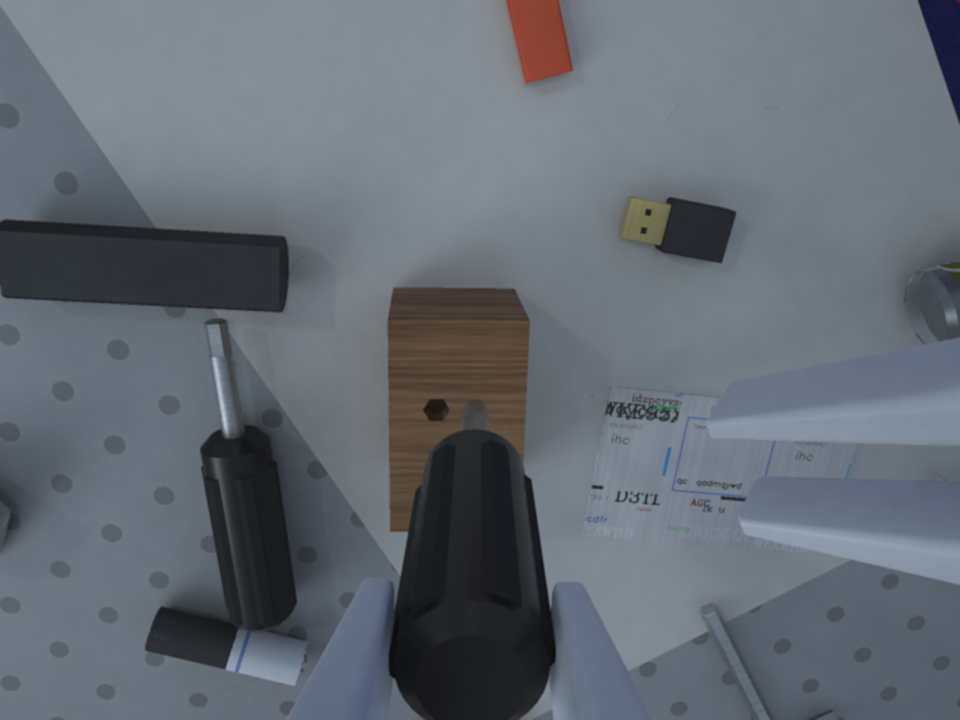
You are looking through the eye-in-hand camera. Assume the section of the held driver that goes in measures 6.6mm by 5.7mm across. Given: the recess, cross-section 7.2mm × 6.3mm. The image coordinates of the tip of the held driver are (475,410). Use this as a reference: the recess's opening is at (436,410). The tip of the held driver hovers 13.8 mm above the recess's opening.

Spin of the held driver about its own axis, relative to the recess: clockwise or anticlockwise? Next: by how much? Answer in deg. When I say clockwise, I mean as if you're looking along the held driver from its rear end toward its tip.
0 degrees
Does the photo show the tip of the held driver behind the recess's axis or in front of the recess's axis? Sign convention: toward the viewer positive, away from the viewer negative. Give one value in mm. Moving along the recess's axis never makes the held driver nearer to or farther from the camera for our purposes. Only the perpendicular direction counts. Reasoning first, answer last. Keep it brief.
Tip at (475,410), recess at (436,410)
Gap along the axis ≈ 13.8 mm
Pushed straight in, it lands at (472,391)
Its miss has a component of 15.4 px toward the viewer
Scale that way ≈ 3.53 px/mm
Offset = 15.4 / 3.53 = 4.4 mm
Answer: 4.4
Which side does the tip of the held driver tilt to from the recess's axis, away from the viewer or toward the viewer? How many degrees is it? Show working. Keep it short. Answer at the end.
If it were straight, the held driver would be seen about 22° from end-on
It's seen about 20° from end-on
Its rear end leans 22 - 20 = 2° toward the viewer, so its tip points away from the viewer
Answer: away, 2 degrees
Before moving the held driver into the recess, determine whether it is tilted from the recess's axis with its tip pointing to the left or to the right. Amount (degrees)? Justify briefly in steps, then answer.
Tip at (475,410)
50 mm back along its center line: (474,503)
If it were straight, that would be at (491,508)
The difference has a component of 16.5 px to the left
At about 5.33 px/mm, that's 16.5 / 5.33 = 3.1 mm
Its rear end leans asin(3.1 / 50) = 4° that way, so its tip points to the right
Answer: right, 4 degrees
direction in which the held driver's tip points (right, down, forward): [0.00, -0.29, 0.96]
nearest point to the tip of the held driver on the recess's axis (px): (437,430)
